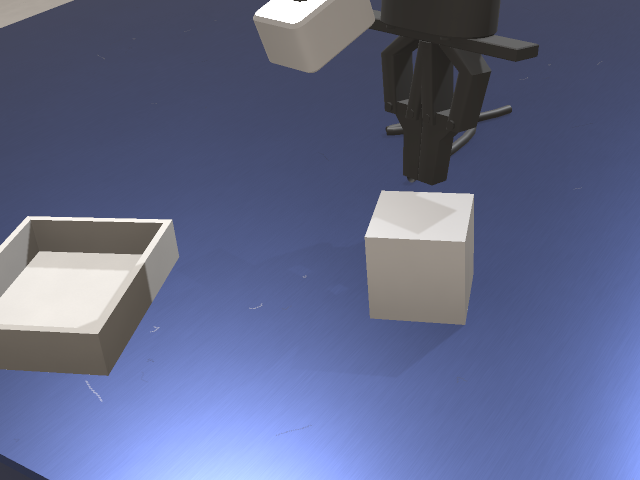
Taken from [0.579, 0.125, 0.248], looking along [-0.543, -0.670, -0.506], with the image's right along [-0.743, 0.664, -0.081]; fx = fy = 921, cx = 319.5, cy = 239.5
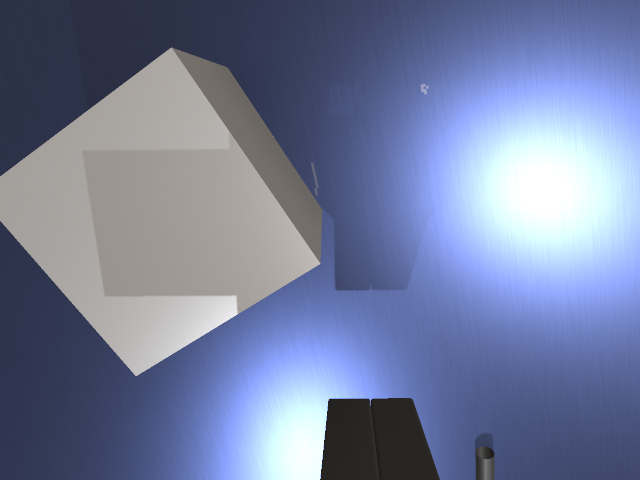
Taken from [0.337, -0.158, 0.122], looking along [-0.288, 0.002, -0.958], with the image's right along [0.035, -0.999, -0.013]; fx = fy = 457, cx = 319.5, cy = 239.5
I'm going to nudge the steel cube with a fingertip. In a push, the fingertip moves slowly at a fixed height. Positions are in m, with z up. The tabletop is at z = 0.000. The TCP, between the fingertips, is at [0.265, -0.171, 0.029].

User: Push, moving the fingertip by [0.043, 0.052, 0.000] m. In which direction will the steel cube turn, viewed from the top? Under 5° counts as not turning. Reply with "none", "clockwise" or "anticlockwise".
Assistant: clockwise

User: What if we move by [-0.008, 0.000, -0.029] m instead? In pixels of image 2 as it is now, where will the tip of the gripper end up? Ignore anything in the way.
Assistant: [359, 375]

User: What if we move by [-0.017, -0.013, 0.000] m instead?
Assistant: [418, 476]
